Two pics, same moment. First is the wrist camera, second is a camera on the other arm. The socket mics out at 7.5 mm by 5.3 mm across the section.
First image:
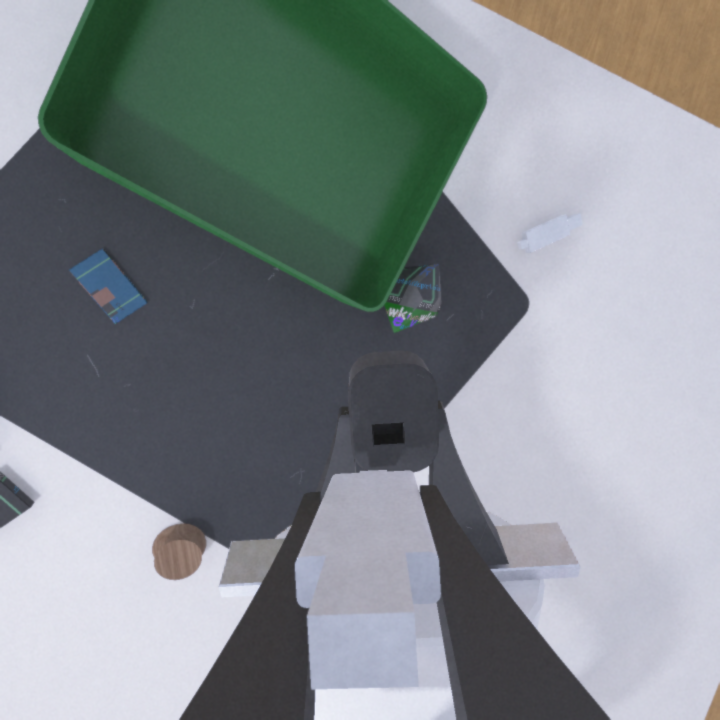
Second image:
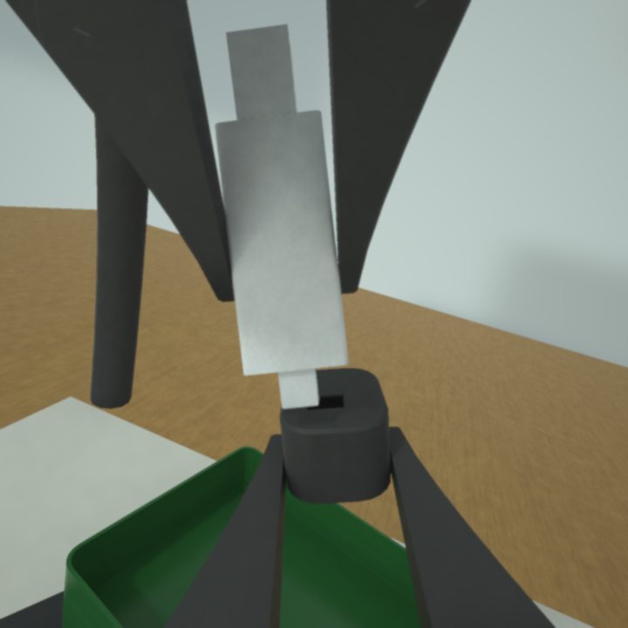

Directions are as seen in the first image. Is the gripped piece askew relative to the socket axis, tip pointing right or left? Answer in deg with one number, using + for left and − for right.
-1

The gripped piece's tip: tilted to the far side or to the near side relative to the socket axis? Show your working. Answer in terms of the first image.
If it were straight, the gripped piece would be seen about 28° from end-on
It's seen about 14° from end-on
Its rear end leans 28 - 14 = 14° to the near side, so its tip points to the far side
=> Far side

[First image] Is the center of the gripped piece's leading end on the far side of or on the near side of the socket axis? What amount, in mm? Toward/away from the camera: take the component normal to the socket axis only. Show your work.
The first image: tip at [373, 479], socket at [388, 434]
The second image: tip at [301, 404], socket at [325, 401]
Let g be the gap along the axis, d the offset away from the first image's camera, and s the offset to the right in the first image
s ≈ -4.8 mm
In the first image it looks 10.0 mm out along the axis: 0.38 g + 0.92 d + 0.05 s = 10.0
In the second image it looks -0.1 mm out along the axis: 0.88 g - 0.47 d + 0.01 s = -0.1
Solving: g = 4.8 mm, d = 9.1 mm
=> Far side, 9.1 mm

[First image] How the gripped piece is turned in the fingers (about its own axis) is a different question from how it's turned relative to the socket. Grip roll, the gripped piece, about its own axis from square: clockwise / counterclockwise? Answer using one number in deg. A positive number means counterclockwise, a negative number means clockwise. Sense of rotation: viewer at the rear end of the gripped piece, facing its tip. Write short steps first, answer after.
Across its tip, its midline runs from [360, 479] to [387, 478]
Square in the fingers, that would run from [360, 479] to [387, 478]
So it's rolled about 0°
=> 0

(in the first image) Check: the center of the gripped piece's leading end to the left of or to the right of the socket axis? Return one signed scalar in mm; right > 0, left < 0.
-4.8
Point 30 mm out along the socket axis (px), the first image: [398, 496]
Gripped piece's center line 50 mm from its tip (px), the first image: [367, 575]
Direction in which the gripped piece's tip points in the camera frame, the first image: [0.05, 0.00, 1.00]
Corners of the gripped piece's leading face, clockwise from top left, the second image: [284, 402], [319, 399], [318, 405], [282, 409]
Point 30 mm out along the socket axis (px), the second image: [314, 259]
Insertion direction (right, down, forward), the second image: [0.08, 0.96, 0.26]
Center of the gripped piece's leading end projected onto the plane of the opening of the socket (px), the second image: [303, 426]
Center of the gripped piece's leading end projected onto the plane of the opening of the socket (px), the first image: [373, 470]
